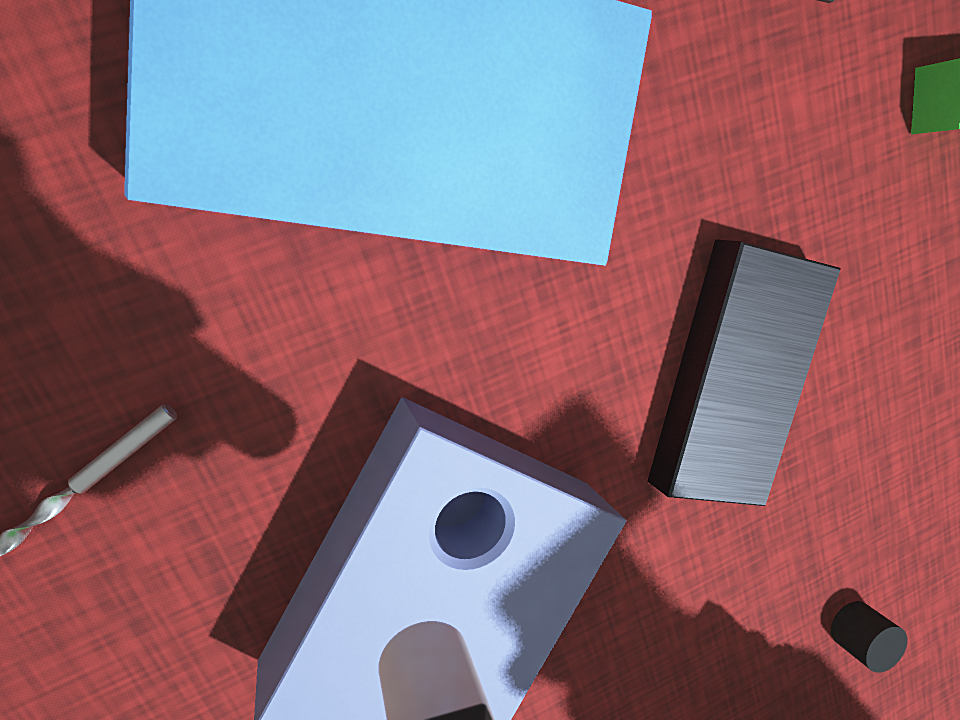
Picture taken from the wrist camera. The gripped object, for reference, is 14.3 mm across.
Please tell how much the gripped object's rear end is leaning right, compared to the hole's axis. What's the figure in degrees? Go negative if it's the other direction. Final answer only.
-1
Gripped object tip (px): (423, 658)
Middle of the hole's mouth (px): (472, 529)
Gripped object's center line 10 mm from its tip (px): (436, 707)
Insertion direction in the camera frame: [-0.29, -0.23, 0.93]
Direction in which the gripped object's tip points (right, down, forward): [-0.27, -0.24, 0.93]
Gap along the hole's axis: 30 mm
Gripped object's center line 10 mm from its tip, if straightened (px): (437, 706)
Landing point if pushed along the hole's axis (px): (393, 558)
